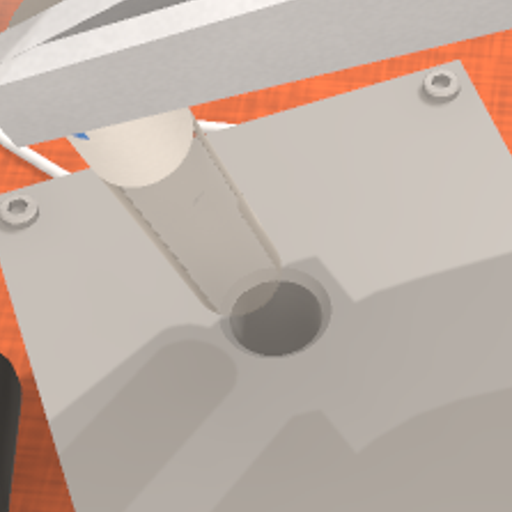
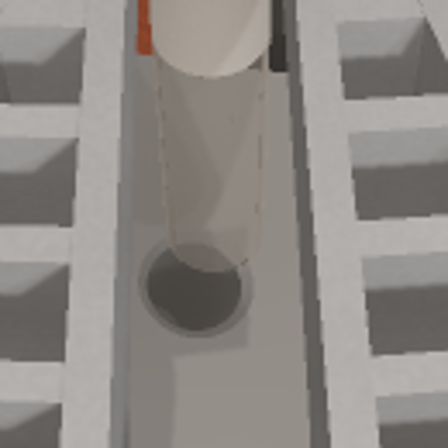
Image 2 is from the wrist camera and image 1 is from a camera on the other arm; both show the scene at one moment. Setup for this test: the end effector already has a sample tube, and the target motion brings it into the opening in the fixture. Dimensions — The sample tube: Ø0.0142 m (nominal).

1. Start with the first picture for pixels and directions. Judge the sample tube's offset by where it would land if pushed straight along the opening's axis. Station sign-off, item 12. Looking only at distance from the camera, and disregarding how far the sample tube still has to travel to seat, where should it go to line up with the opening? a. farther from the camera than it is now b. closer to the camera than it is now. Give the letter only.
a
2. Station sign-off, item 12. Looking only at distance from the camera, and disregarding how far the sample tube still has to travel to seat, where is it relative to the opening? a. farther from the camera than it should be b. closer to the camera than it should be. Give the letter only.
b
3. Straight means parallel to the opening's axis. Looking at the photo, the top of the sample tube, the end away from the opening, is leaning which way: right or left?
left
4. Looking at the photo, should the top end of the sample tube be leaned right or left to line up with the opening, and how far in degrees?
Right, 10°
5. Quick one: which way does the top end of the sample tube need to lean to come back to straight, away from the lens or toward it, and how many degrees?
Away from the lens, 16°
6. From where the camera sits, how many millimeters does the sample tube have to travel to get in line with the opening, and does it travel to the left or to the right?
4.8 mm, to the right
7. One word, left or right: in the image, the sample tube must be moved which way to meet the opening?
right
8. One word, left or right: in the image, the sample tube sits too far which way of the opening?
left
